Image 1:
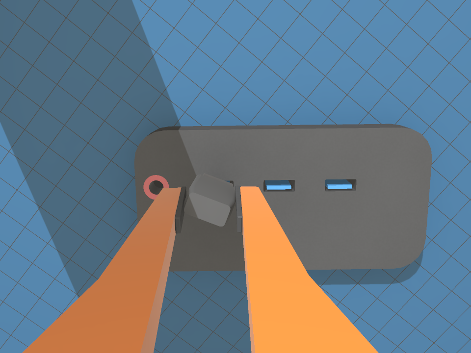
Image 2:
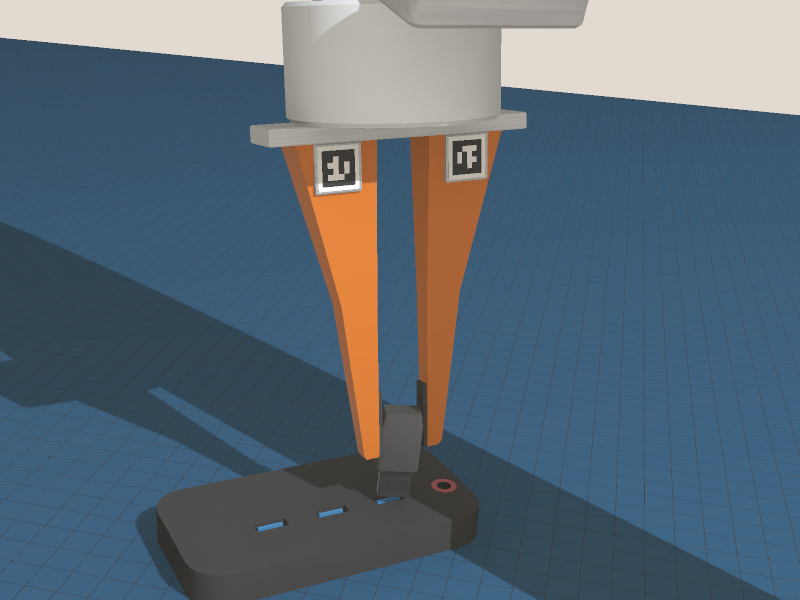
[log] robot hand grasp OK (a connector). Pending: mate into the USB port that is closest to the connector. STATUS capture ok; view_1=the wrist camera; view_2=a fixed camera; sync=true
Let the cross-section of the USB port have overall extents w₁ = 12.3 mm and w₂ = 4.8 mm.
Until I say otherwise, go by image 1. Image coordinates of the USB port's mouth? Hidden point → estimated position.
[217, 186]
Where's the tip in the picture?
[216, 183]
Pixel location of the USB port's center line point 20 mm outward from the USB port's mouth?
[216, 200]
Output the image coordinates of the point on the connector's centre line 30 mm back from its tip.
[209, 204]
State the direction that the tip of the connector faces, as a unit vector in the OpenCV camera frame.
[0.05, -0.21, 0.98]
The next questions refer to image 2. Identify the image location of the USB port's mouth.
[389, 497]
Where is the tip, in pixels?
[392, 494]
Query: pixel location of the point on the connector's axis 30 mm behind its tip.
[401, 423]
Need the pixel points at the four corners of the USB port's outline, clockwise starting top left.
[372, 498], [400, 491], [406, 497], [377, 504]
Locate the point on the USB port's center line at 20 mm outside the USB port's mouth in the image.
[392, 452]
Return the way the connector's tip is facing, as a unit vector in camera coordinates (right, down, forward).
[-0.11, 0.93, 0.34]
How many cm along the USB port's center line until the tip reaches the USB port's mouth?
0.26 cm
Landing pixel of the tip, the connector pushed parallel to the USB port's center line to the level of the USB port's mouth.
[392, 500]
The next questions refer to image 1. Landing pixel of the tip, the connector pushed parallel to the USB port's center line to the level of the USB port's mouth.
[217, 182]
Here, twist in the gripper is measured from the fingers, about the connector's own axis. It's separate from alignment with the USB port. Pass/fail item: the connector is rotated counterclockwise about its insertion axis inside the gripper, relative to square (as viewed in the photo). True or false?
False
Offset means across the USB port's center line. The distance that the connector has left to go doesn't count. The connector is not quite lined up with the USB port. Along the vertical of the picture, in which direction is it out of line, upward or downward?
Upward
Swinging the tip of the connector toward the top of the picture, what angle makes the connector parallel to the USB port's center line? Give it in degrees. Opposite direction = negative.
0
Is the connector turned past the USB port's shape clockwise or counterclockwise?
clockwise
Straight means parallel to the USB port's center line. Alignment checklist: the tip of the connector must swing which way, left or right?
left
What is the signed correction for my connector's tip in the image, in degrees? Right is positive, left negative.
-3°
